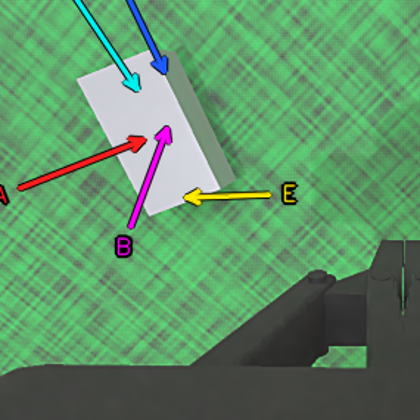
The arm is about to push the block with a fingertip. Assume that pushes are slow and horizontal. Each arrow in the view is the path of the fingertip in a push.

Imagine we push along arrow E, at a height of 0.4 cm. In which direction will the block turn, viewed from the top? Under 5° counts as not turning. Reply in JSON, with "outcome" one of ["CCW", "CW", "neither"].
{"outcome": "CW"}
